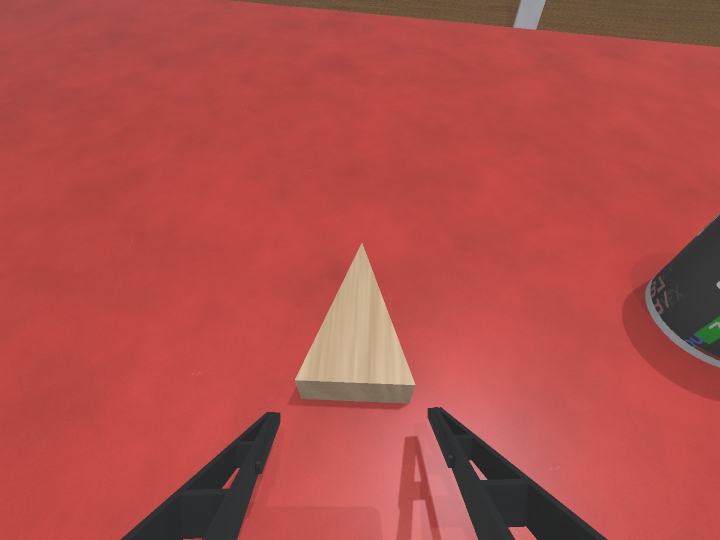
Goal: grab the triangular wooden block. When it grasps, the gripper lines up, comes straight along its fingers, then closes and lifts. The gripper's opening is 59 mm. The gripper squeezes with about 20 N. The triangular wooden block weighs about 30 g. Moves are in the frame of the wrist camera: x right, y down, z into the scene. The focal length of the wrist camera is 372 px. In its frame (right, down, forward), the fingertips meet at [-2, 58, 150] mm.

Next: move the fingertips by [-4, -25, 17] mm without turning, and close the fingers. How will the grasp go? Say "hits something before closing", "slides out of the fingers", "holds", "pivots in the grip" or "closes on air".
closes on air

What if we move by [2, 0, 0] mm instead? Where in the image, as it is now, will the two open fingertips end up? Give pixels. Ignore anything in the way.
[286, 416] and [432, 412]
